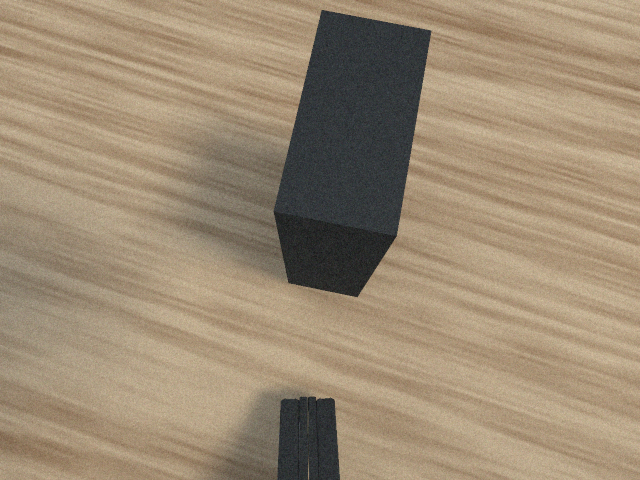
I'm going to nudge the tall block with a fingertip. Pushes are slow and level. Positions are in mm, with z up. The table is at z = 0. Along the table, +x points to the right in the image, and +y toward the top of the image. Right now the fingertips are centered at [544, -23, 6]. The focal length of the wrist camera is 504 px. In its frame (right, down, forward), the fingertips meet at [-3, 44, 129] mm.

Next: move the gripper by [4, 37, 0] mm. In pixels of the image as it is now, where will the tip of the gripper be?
[322, 270]

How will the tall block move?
It slides along with almost no turn.

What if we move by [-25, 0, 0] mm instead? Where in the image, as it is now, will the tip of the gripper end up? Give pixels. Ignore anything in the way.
[209, 414]
